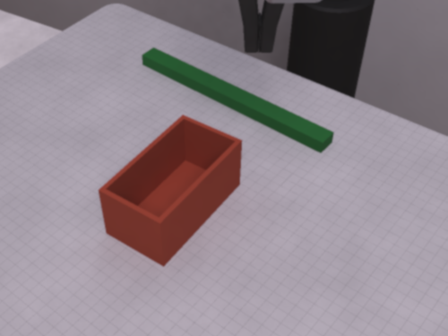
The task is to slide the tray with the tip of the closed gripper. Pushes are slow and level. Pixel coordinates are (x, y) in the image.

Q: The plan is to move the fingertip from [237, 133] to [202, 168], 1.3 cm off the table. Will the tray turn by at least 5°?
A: No
